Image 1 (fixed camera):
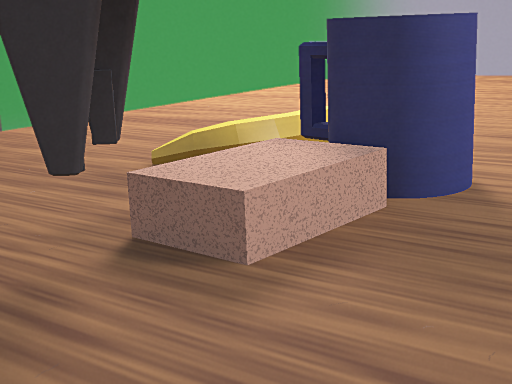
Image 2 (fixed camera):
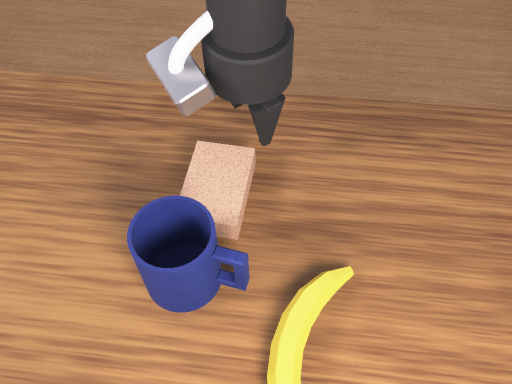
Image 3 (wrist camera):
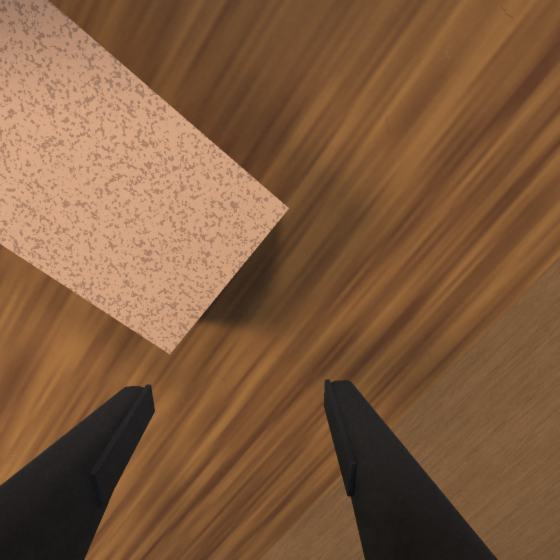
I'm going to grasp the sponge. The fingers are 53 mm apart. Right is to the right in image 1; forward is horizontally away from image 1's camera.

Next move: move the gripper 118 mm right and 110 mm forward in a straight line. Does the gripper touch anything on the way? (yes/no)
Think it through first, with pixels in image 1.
Path of the gripper's tip: (89, 156) to (367, 109)
Height above the table: 38 mm to 38 mm
After 115 mm, a finger hits the mug at (327, 18).
Answer: yes
